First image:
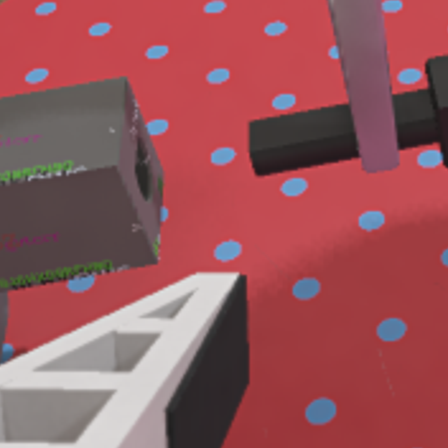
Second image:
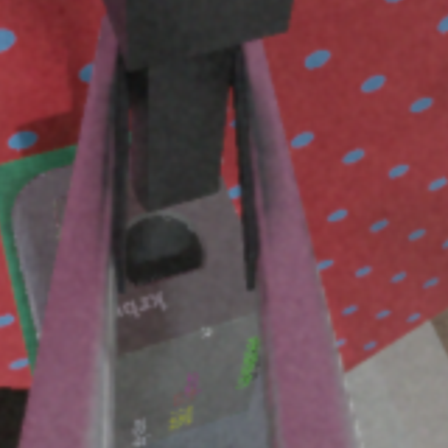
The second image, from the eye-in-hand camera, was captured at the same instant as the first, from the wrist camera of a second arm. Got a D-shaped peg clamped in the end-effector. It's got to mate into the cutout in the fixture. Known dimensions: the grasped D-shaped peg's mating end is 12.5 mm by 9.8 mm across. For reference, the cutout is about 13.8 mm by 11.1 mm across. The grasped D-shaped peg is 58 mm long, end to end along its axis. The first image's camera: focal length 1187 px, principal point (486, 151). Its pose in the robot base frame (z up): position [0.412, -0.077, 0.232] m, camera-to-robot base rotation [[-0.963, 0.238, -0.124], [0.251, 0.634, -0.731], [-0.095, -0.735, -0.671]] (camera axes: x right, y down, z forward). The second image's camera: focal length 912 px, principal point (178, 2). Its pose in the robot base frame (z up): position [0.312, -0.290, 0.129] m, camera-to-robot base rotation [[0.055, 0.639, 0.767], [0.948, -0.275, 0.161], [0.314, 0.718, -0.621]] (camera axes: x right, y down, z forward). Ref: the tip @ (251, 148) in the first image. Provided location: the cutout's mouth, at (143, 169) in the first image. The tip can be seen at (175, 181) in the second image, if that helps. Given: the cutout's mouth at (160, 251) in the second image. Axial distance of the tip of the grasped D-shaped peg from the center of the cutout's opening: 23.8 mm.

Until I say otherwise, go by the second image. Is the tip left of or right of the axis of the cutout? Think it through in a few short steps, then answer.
Tip at (175, 181), cutout at (160, 251)
Gap along the axis ≈ 23.8 mm
Pushed straight in, it lands at (170, 257)
Its miss has a component of 10.3 px right
Scale that way ≈ 6.15 px/mm
Offset = 10.3 / 6.15 = 1.7 mm
Final answer: Right

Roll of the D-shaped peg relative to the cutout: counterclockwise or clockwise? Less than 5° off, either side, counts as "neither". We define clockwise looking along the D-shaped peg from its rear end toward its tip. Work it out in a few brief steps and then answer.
Across its tip, its midline runs from (133, 193) to (216, 170)
Matched to the cutout, that would run from (133, 193) to (216, 170)
So it's rolled about 0°
Final answer: neither

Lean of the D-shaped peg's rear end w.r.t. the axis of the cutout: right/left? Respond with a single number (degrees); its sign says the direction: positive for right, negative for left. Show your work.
Tip at (175, 181)
30 mm back along its center line: (180, 51)
If it were straight, that would be at (184, 50)
The difference has a component of 3.8 px left
At about 8.47 px/mm, that's 3.8 / 8.47 = 0.4 mm
Its rear end leans asin(0.4 / 30) = 1° that way, so its tip points right
Final answer: -1

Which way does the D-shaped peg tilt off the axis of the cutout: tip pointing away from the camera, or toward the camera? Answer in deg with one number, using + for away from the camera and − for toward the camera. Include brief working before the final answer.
If it were straight, the D-shaped peg would be seen about 30° from end-on
It's seen about 30° from end-on
Its rear end leans 30 - 30 = 0°
Final answer: 0
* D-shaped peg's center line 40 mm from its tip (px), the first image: (435, 114)
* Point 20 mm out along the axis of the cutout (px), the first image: (235, 153)
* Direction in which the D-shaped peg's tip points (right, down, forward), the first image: [-0.98, 0.19, -0.06]
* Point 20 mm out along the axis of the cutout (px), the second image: (163, 189)
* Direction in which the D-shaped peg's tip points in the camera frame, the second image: [-0.02, 0.66, 0.75]
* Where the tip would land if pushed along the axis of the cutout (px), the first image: (141, 168)

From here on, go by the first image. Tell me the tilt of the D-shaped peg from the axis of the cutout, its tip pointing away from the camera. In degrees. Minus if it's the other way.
-1

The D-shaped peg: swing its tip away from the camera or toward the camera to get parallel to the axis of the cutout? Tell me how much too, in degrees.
Away, 1°
